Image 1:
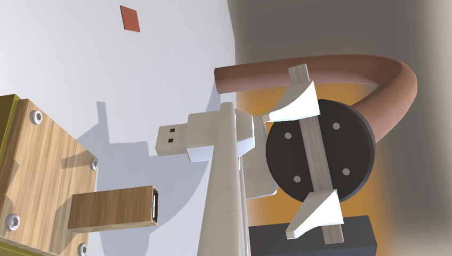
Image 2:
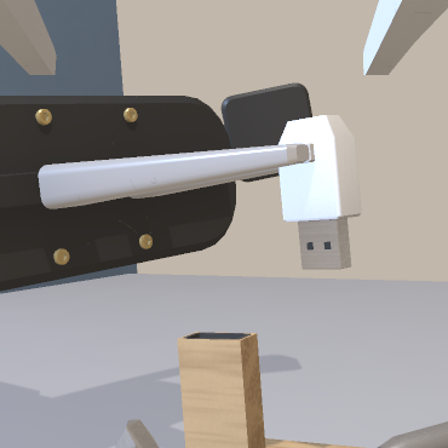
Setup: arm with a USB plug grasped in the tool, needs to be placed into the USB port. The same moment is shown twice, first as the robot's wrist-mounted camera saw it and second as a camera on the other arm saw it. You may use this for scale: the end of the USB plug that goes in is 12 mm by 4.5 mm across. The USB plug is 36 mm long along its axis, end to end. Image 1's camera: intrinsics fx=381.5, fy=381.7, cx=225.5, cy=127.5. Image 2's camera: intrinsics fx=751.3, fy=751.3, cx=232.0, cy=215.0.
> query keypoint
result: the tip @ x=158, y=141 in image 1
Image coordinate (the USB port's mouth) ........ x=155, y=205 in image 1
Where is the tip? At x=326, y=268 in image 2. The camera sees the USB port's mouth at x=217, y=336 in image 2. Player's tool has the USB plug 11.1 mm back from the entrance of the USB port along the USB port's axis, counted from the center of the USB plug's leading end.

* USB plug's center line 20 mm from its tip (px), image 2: x=319, y=186
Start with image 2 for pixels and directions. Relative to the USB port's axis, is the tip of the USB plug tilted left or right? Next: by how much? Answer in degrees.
1° right
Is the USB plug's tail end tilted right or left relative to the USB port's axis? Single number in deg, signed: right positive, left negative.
-1
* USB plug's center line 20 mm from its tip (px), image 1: x=209, y=135
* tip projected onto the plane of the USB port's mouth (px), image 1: x=131, y=144
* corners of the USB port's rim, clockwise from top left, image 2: x=186, y=337, x=198, y=333, x=248, y=334, x=237, y=339
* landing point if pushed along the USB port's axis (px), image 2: x=329, y=313
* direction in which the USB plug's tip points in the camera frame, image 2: [0.09, 1.00, 0.02]
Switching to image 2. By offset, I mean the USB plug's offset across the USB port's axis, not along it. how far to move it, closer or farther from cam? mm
closer, 20 mm
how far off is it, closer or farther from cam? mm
farther, 20 mm
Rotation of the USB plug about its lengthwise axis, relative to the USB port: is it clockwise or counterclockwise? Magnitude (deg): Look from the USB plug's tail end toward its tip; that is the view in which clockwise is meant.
16° clockwise
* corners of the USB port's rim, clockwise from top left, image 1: x=153, y=189, x=157, y=193, x=156, y=221, x=152, y=218
